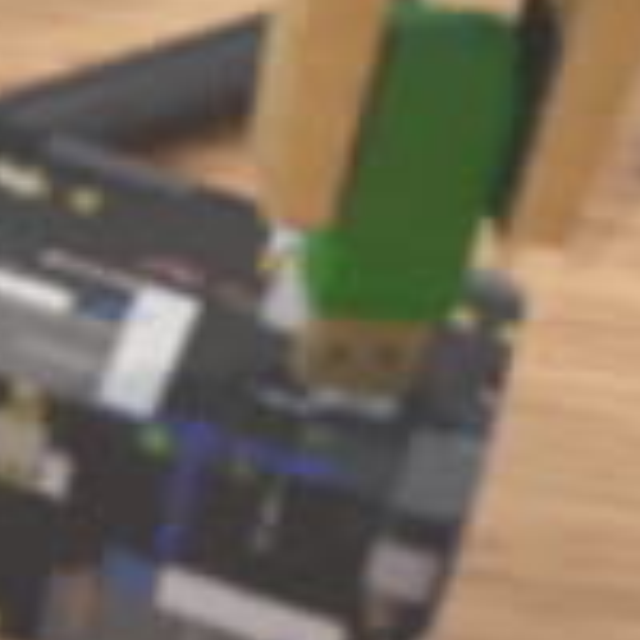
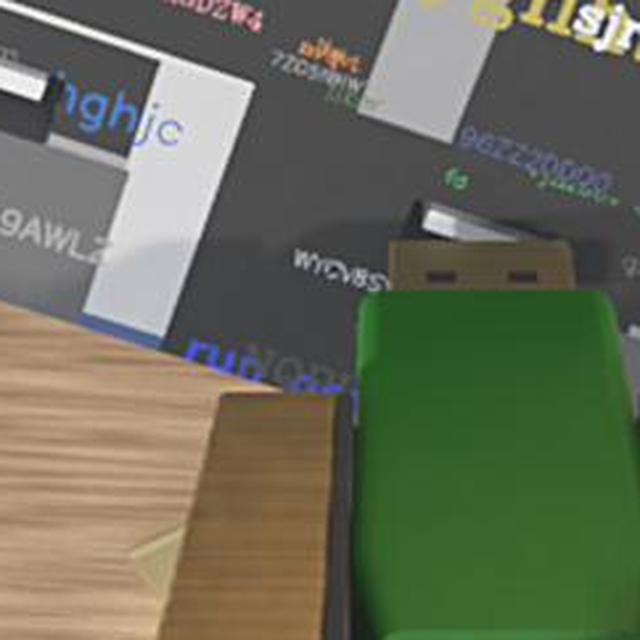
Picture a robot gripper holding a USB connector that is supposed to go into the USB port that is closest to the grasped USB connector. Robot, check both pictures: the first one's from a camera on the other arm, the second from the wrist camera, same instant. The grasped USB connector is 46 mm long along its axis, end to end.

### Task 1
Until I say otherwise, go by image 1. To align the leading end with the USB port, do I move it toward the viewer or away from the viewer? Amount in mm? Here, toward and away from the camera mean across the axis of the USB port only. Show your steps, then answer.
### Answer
Image 1: leading end at (349, 379), USB port at (352, 392)
Image 2: leading end at (478, 269), USB port at (488, 256)
Let g be the gap along the axis, d the offset away from image 1's camera, and s the offset to the right in image 1
s ≈ -0.7 mm
In image 1 it looks 1.3 mm out along the axis: 0.77 g + 0.64 d = 1.3
In image 2 it looks 0.8 mm out along the axis: 0.44 g - 0.82 d + 0.37 s = 0.8
Solving: g = 1.9 mm, d = -0.3 mm
So: 0.3 mm away

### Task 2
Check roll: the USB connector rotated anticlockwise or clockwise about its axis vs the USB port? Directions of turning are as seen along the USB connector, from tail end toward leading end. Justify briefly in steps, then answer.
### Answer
Across its leading end, its midline runs from (294, 374) to (404, 384)
Matched to the USB port, that would run from (295, 362) to (404, 397)
So it's rolled about 20° anticlockwise
So: Anticlockwise

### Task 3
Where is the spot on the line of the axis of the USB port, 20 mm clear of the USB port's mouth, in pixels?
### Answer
(393, 249)

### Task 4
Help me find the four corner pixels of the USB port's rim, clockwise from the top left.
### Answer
(301, 360), (413, 396), (405, 425), (291, 389)

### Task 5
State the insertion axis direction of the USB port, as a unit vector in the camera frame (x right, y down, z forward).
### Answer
[-0.11, 0.81, 0.58]

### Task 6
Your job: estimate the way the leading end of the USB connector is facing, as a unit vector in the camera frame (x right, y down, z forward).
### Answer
[-0.11, 0.81, 0.58]

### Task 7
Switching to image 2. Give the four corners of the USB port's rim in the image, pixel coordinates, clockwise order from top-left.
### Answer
(415, 196), (586, 254), (559, 315), (390, 259)

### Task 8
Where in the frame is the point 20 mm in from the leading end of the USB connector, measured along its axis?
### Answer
(490, 419)

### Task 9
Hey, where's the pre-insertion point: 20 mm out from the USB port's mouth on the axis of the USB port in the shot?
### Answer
(501, 402)

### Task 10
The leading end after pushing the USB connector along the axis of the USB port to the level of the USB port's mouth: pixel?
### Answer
(477, 257)

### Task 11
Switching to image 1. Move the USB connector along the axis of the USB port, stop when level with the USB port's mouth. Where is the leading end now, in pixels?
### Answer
(345, 392)
